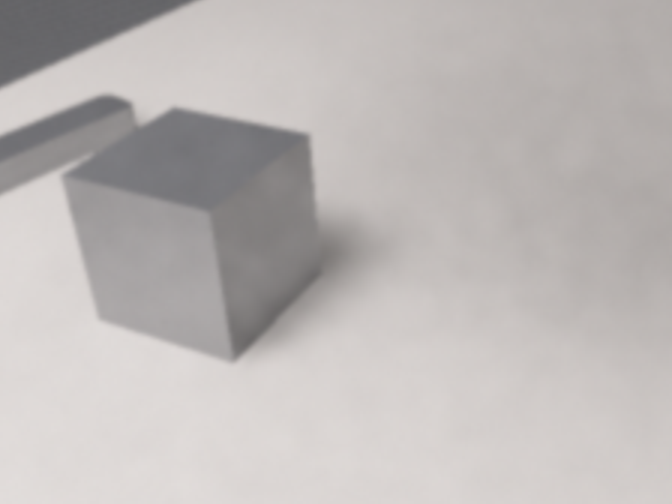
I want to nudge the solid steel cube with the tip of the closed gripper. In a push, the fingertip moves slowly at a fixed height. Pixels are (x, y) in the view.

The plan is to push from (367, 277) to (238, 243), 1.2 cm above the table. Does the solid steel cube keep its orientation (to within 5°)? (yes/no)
no
